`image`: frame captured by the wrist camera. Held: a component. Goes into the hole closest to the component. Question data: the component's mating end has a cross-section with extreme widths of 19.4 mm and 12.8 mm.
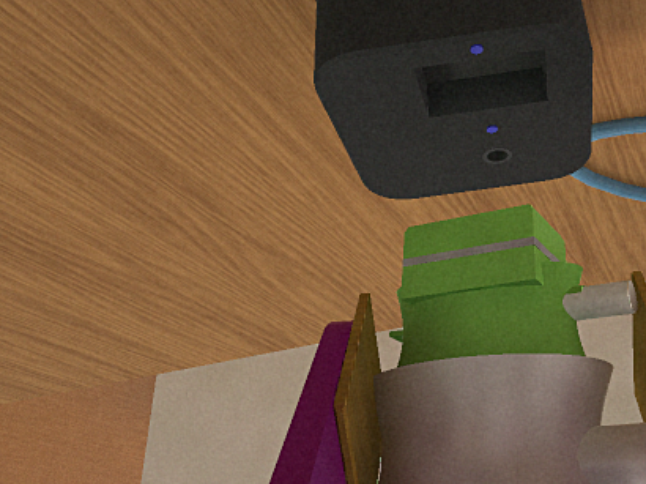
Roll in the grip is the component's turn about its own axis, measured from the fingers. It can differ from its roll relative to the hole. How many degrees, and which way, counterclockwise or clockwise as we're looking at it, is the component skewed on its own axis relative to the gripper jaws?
22 degrees counterclockwise
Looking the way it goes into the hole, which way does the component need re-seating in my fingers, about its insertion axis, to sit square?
Clockwise
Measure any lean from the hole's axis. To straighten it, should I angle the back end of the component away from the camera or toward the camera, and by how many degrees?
Toward the camera, 2 degrees
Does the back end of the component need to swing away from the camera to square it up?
No
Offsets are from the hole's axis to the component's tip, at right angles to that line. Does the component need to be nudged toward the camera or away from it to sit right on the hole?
Away from it
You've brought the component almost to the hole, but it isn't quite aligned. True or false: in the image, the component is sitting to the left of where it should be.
True
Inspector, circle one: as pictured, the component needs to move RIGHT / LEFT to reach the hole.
Right
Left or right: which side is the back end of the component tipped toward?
Left
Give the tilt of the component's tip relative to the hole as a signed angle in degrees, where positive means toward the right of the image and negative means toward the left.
+5°
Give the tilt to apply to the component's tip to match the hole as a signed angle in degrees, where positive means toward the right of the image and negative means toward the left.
-5°
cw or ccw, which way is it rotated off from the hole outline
ccw
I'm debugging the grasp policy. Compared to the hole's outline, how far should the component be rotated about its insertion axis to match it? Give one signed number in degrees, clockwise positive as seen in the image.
18°
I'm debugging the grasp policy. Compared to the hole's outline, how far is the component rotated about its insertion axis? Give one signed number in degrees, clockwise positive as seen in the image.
-18°
